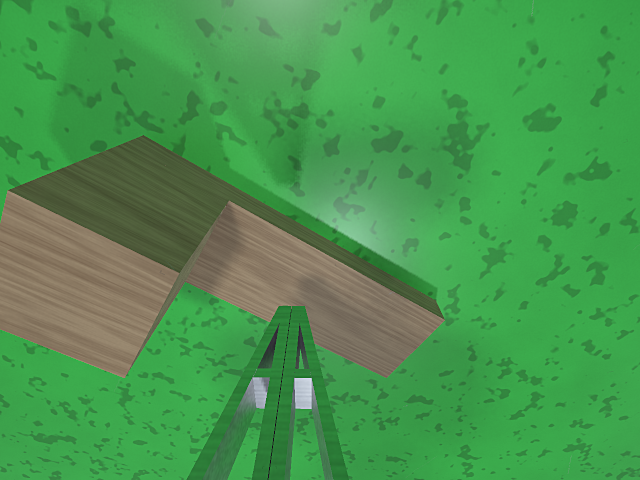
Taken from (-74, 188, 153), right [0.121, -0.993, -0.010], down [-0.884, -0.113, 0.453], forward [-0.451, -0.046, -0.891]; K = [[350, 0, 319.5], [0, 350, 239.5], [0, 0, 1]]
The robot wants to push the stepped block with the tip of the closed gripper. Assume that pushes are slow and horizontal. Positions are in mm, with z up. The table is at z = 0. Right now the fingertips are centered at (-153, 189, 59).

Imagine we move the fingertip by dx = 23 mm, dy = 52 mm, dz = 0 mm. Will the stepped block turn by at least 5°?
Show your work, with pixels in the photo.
The push goes from (292, 318) to (130, 243).
In the photo, it goes mostly left.
The center of mass is at (215, 262). Projected to the push's height, it's at (189, 312).
The push's line passes above the center of mass.
Pushing left, above the center of mass, turns it counterclockwise.
Answer: Yes.

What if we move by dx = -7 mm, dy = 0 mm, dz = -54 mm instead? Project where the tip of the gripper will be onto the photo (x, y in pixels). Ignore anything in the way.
(300, 257)

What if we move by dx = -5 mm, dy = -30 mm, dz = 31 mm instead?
(391, 418)

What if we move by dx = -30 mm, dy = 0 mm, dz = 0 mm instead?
(285, 380)
